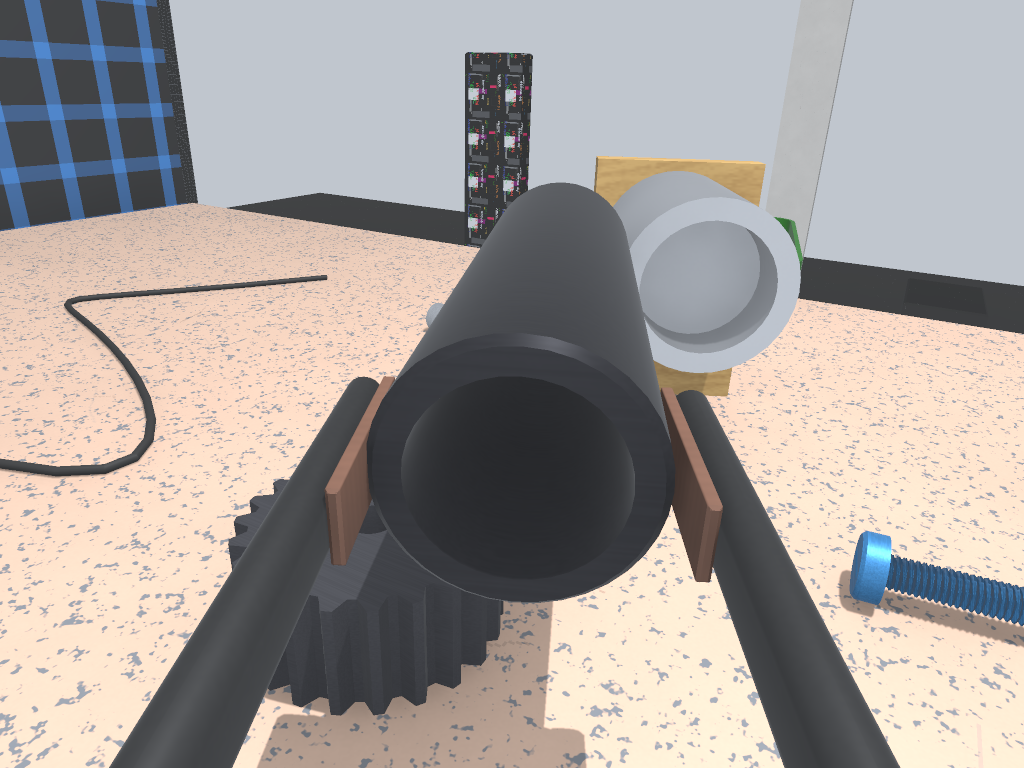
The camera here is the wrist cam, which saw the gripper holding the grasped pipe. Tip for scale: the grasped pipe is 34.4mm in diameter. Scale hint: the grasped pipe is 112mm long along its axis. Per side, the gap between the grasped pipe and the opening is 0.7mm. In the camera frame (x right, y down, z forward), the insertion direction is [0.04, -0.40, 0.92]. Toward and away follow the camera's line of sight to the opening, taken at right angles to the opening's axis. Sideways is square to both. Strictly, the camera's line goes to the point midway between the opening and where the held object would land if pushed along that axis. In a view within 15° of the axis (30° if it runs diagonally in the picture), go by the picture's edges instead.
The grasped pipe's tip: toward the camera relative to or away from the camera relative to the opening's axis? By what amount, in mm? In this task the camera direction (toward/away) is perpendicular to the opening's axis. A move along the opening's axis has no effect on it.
Toward, 28.1 mm
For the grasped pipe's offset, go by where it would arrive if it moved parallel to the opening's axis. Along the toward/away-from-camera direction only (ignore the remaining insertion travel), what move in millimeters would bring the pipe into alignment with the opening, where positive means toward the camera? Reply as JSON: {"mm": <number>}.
{"mm": -28.1}
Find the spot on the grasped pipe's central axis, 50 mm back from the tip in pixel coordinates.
(548, 312)
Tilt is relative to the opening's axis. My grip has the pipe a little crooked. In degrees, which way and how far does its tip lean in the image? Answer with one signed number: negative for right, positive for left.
-4°
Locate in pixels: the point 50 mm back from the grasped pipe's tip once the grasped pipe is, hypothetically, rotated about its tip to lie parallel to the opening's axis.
(566, 311)
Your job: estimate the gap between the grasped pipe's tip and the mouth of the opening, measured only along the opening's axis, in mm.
3.6 mm
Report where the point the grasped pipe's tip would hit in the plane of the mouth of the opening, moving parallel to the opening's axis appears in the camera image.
(559, 249)
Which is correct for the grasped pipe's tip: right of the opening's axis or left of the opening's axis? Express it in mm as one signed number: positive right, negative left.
-29.2
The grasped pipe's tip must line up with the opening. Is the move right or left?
Right
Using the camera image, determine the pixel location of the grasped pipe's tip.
(559, 252)
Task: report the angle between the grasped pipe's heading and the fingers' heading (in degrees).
4 deg
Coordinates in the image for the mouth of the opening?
(708, 289)
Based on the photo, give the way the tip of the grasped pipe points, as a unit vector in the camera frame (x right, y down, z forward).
[0.10, -0.40, 0.91]
